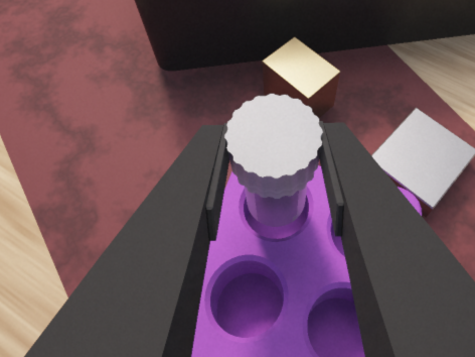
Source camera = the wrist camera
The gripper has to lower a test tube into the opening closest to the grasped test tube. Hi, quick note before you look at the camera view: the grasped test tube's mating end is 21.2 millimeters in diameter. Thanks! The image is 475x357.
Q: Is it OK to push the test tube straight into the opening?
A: Yes. It's lined up and straight, so guide it straight in.
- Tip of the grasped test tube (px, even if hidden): (276, 199)
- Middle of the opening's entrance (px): (276, 204)
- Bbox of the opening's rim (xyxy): [243, 175, 309, 237]
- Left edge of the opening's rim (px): (243, 205)
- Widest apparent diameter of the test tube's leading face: 52 px
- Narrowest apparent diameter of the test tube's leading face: 49 px
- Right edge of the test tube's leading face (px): (302, 198)
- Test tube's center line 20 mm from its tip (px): (275, 176)
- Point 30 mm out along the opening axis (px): (275, 170)
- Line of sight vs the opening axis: 21°
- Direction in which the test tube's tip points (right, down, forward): [-0.04, 0.51, 0.86]
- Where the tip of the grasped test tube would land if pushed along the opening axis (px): (276, 206)
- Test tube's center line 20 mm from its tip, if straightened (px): (275, 176)
